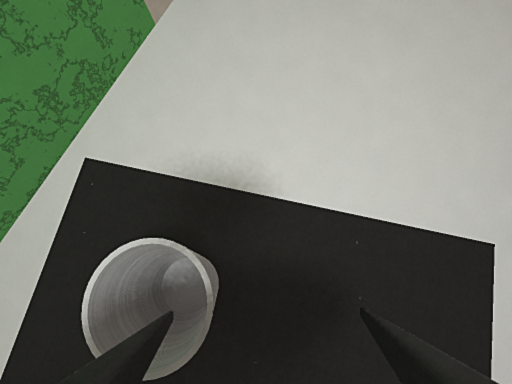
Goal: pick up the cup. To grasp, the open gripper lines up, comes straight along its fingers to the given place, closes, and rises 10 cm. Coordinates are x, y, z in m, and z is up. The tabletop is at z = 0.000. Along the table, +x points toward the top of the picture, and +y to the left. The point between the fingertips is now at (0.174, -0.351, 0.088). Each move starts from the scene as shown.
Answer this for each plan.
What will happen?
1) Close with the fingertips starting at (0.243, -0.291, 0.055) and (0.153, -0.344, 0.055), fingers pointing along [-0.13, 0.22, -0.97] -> The fingers miss it, and close on air.
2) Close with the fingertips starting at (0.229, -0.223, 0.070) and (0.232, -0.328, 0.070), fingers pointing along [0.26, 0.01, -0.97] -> The fingers miss it, and close on air.
